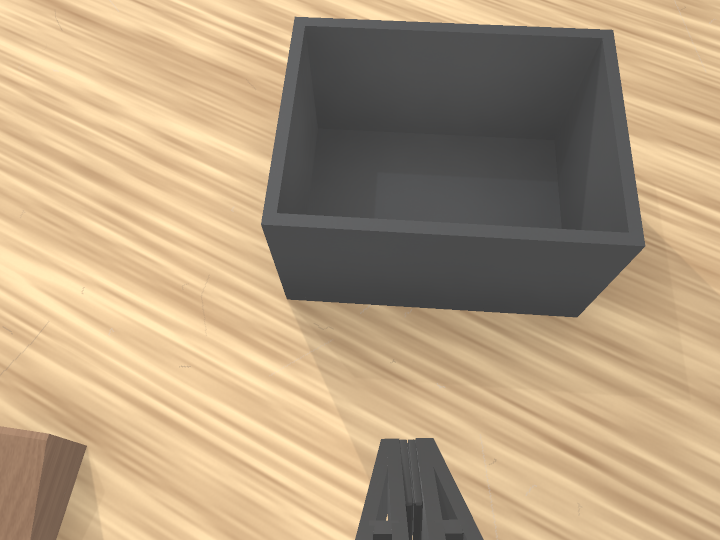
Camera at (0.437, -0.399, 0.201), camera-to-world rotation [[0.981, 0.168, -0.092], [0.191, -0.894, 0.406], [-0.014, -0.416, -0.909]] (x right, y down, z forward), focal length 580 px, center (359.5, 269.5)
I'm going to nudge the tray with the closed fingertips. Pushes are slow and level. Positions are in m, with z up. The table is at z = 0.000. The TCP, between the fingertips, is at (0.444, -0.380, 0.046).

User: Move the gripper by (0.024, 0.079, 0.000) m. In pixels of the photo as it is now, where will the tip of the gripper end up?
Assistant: (525, 210)

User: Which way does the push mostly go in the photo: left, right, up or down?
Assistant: up

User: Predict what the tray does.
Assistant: It slides, and turns counterclockwise by about 15° (seen from above).

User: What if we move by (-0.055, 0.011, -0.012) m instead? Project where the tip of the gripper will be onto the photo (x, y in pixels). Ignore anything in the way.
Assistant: (225, 385)

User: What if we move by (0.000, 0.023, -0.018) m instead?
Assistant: (415, 387)

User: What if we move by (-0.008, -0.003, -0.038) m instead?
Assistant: (371, 477)

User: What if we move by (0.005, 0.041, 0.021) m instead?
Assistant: (457, 285)
